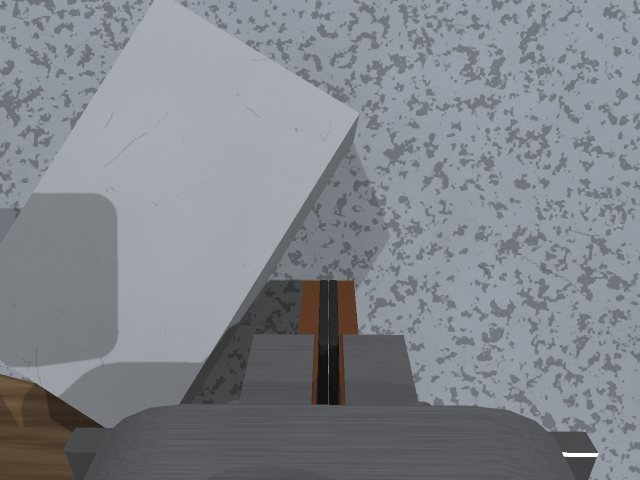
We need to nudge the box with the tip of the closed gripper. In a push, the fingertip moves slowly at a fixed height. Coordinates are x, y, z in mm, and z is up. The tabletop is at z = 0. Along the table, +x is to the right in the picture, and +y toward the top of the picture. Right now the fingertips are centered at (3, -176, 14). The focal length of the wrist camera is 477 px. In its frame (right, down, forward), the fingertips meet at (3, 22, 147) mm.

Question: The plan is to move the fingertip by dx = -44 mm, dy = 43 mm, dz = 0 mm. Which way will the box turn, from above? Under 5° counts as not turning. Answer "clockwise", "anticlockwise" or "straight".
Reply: anticlockwise

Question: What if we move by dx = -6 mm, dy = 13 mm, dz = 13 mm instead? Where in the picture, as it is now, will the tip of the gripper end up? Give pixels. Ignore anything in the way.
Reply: (307, 270)

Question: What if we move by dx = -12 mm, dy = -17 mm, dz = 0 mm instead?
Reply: (287, 366)

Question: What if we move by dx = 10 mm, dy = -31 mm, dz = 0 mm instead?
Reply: (362, 413)
